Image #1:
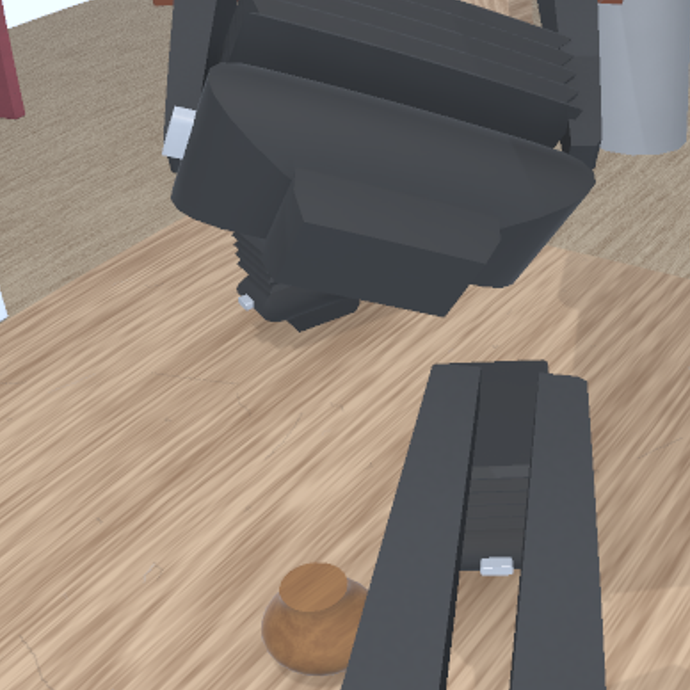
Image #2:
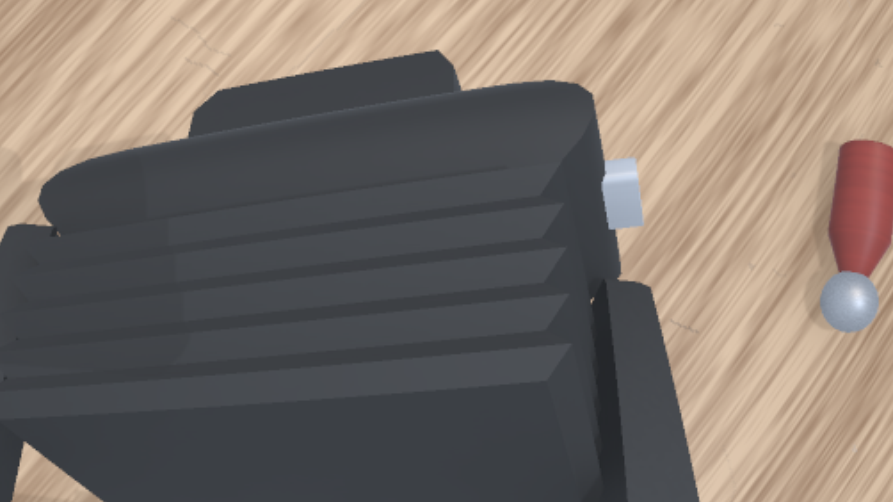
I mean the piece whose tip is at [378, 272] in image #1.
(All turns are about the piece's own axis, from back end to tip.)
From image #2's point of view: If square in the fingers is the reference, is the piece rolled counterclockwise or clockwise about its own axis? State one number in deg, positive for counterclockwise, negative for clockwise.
21
